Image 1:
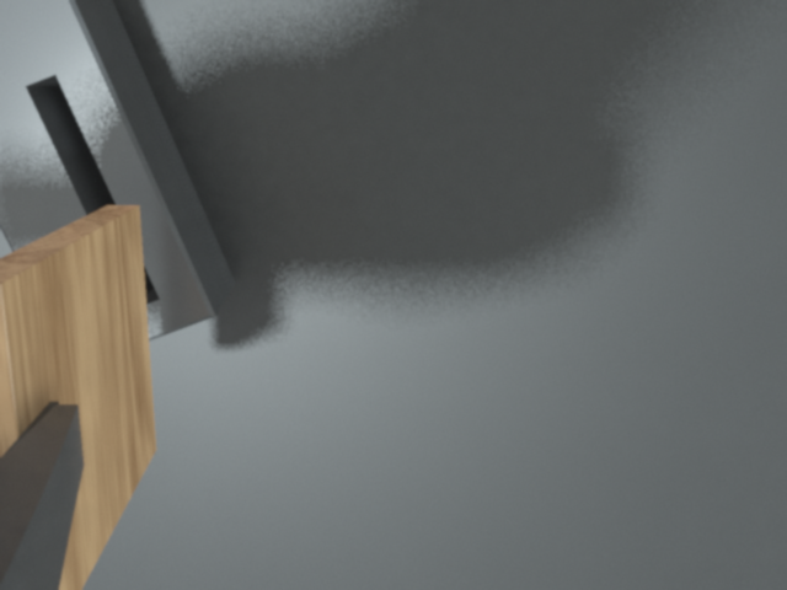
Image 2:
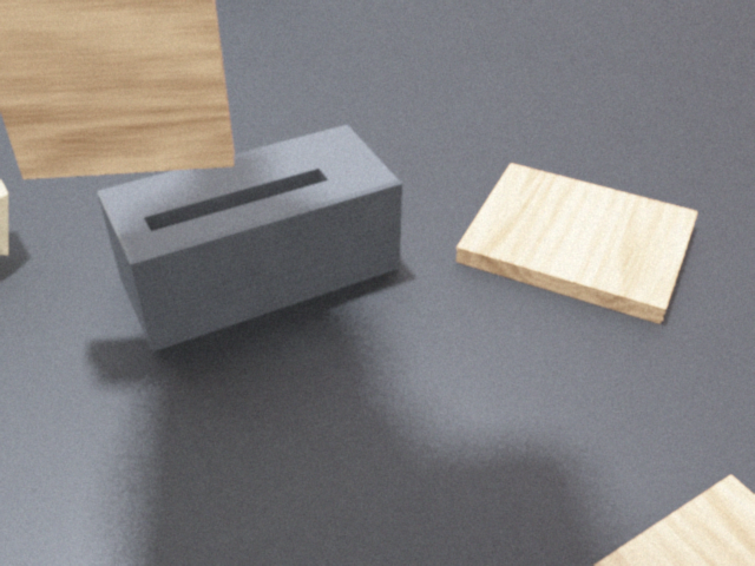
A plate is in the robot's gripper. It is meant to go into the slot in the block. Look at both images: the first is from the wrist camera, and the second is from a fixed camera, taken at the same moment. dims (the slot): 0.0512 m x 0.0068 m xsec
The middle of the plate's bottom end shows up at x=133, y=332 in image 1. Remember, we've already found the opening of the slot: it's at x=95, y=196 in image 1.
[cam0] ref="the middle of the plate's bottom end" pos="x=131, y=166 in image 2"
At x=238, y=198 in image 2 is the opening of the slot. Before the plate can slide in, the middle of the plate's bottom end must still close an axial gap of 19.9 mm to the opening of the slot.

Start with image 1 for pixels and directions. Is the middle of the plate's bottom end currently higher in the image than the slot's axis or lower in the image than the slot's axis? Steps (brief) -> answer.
Leading end at x=133, y=332, slot at x=95, y=196
Gap along the axis ≈ 19.9 mm
Pushed straight in, it lands at x=156, y=305
Its miss has a component of 109.7 px toward the bottom of the picture
Scale that way ≈ 4.53 px/mm
Offset = 109.7 / 4.53 = 24.2 mm
So: lower
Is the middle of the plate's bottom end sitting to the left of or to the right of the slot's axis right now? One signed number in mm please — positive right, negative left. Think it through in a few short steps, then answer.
Leading end at x=133, y=332, slot at x=95, y=196
Gap along the axis ≈ 19.9 mm
Pushed straight in, it lands at x=156, y=305
Its miss has a component of 52.4 px right
Scale that way ≈ 4.67 px/mm
Offset = 52.4 / 4.67 = 11.2 mm
So: +11.2
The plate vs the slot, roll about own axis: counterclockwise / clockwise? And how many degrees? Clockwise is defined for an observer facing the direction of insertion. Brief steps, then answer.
Across its leading end, its midline runs from x=117, y=332 to x=148, y=332
Matched to the slot, that would run from x=119, y=337 to x=147, y=326
So it's rolled about 21° clockwise
So: clockwise, 21°
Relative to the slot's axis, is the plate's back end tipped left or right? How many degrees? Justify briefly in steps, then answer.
Leading end at x=133, y=332
30 mm back along its center line: x=85, y=386
If it were straight, that would be at x=85, y=386
The difference has a component of 0.2 px right
At about 6.28 px/mm, that's 0.2 / 6.28 = 0.0 mm
Its back end leans asin(0.0 / 30) = 0° that way
So: 0°
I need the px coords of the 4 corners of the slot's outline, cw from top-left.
x=25, y=86, x=55, y=74, x=160, y=299, x=131, y=310
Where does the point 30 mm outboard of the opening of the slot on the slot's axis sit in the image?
x=43, y=219
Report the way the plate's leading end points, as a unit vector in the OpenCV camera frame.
[-0.05, -0.25, 0.97]
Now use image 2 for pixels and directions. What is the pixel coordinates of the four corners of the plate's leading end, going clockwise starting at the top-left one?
x=28, y=165, x=234, y=153, x=234, y=167, x=23, y=179
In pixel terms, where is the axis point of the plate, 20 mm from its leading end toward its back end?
x=114, y=93
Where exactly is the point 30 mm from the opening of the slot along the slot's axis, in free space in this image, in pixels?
x=226, y=101
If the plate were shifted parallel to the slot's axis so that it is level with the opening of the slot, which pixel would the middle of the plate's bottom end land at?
x=145, y=230
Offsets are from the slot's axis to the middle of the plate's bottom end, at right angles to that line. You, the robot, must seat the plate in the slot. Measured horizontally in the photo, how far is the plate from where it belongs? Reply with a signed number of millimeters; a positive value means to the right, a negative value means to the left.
-25.6 mm
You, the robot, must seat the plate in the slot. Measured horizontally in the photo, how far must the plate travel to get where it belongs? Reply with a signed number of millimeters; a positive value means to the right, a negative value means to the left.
+25.6 mm
